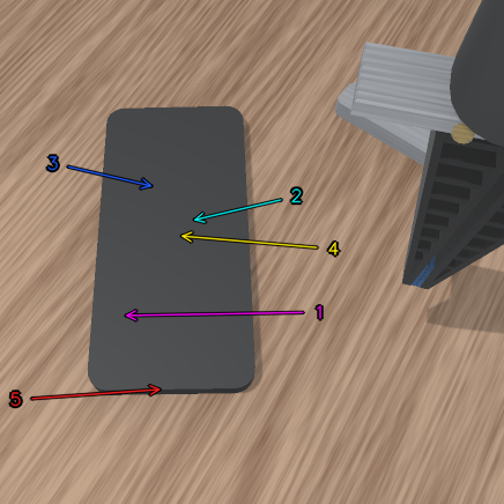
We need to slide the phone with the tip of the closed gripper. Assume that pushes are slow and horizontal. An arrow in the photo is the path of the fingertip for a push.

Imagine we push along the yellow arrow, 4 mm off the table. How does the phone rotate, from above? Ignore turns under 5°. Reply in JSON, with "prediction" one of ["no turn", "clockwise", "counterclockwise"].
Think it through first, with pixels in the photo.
The push goes from (316, 247) to (182, 236).
In the photo, it goes mostly left.
The center of mass is at (173, 236).
The push's line passes through the center of mass.
Pushing left, through the center of mass, slides it with almost no turn.
Answer: {"prediction": "no turn"}
